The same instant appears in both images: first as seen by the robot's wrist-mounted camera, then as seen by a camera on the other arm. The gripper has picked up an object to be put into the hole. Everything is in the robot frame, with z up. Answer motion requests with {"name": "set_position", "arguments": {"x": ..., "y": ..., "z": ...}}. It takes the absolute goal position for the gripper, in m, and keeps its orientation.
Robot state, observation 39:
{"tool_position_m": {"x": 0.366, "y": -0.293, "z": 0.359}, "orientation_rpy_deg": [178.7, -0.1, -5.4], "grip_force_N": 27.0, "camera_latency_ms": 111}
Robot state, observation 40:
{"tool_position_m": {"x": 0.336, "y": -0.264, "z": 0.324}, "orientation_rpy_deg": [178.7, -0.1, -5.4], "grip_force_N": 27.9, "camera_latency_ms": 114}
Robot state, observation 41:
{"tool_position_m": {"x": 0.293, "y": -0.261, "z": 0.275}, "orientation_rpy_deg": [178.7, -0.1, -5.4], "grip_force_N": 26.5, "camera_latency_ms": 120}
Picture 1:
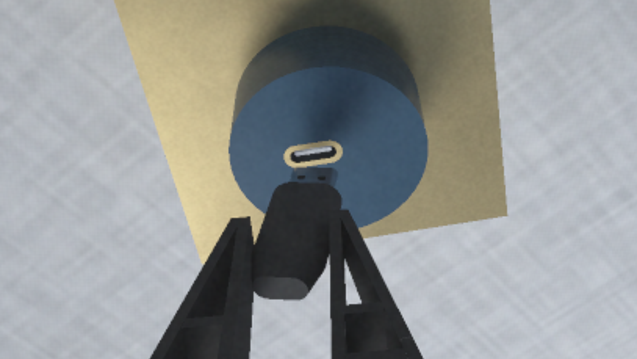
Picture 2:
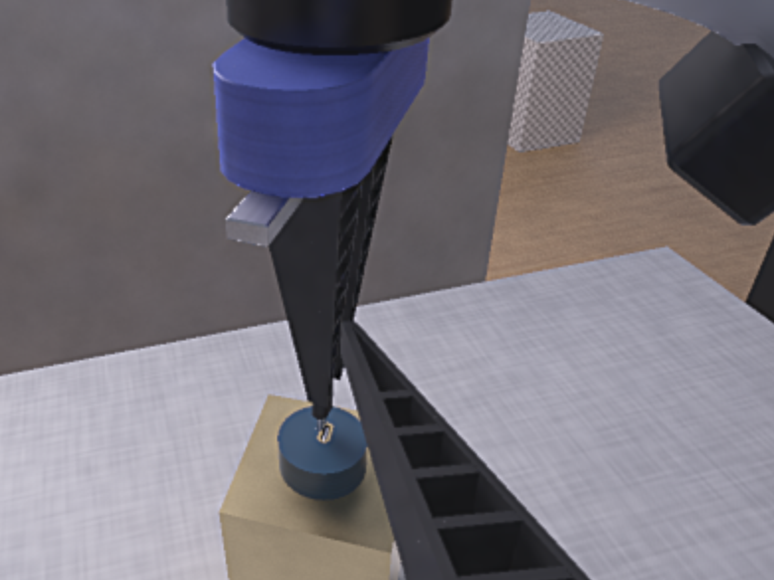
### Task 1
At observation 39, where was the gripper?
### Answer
{"x": 0.366, "y": -0.293, "z": 0.359}
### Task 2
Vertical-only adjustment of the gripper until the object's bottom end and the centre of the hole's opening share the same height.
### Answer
{"name": "set_position", "arguments": {"x": 0.293, "y": -0.261, "z": 0.272}}
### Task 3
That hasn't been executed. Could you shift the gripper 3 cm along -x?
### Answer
{"name": "set_position", "arguments": {"x": 0.263, "y": -0.261, "z": 0.275}}
